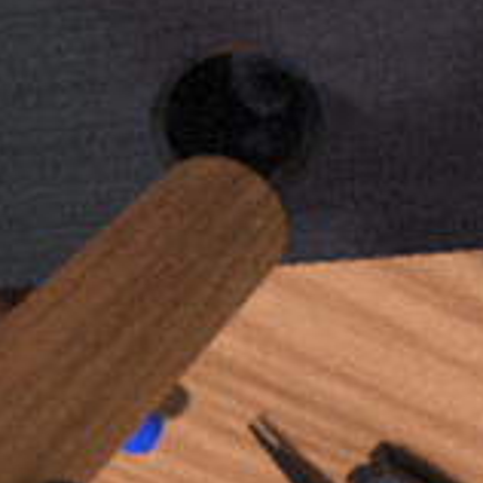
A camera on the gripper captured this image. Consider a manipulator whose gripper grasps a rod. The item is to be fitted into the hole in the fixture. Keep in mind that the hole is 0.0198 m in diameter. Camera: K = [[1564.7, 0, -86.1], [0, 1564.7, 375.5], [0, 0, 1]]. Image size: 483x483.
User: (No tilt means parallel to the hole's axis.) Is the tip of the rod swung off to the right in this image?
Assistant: Yes.

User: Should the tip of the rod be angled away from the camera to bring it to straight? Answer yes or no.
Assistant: no

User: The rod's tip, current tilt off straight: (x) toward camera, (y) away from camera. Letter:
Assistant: y

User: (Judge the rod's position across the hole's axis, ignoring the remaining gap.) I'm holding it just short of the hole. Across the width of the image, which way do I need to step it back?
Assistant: To the right.

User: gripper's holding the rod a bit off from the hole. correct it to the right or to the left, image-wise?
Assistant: to the right

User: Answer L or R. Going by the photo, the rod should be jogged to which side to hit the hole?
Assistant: R

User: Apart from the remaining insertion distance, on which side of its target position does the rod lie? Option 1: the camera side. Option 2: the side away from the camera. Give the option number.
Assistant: 2
